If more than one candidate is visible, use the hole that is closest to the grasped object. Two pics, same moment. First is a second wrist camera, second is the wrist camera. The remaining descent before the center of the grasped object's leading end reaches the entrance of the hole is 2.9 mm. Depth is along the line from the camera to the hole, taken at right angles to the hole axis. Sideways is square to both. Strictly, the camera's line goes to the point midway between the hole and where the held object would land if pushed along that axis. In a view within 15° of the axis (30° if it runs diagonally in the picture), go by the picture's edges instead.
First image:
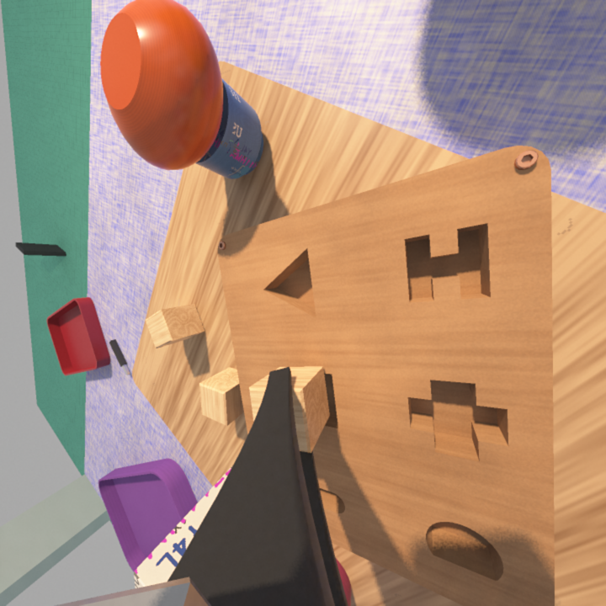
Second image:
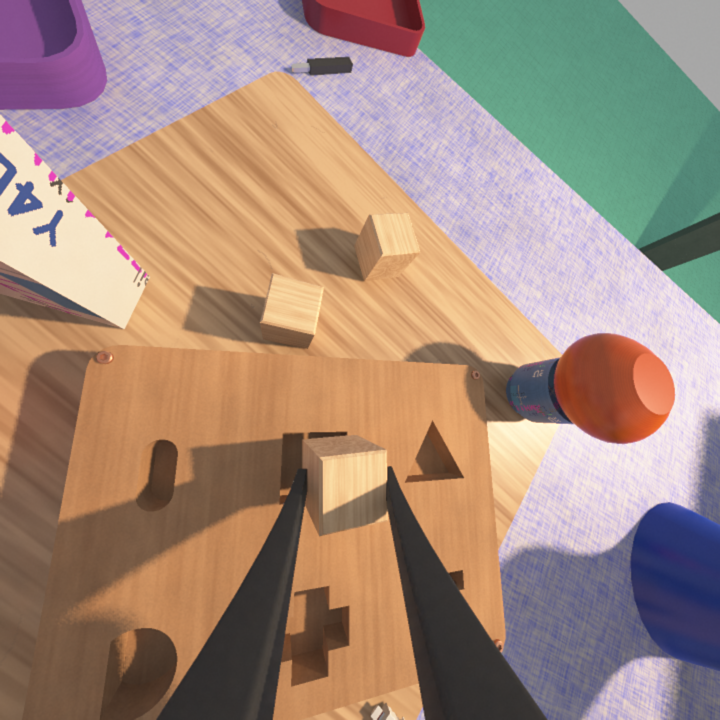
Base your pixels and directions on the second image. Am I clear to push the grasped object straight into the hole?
No. Tilt the grasped object's rear end 6° left and 6° toward the top of the picture, pivoting on its leading end. Turn it 3° clockwise, as seen from its rear end. Move the grasped object 6 mm left. Then guide it straight in.
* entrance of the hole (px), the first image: [309, 397]
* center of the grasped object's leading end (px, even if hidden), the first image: [304, 389]
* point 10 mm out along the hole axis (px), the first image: [300, 408]
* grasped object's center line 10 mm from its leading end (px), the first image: [296, 397]
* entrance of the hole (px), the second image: [315, 466]
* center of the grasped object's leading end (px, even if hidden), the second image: [330, 465]
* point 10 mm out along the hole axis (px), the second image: [318, 470]
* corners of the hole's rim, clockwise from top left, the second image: [282, 432], [347, 431], [347, 498], [279, 504]
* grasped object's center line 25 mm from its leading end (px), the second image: [350, 486]
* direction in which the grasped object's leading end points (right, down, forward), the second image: [-0.36, 0.06, 0.93]
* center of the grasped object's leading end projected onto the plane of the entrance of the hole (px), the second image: [328, 463]
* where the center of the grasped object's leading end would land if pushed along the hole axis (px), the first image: [306, 386]
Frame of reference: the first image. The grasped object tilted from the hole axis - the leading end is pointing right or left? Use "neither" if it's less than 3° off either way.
neither
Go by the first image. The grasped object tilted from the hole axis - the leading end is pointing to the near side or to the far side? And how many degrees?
far side, 8°
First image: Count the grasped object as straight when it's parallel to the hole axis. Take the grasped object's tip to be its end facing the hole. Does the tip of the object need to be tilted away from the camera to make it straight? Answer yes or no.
no
